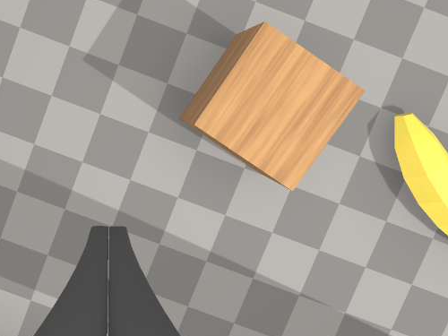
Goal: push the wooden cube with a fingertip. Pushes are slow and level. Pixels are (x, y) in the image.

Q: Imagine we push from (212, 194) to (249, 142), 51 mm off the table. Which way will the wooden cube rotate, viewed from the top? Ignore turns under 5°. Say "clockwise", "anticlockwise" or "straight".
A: straight
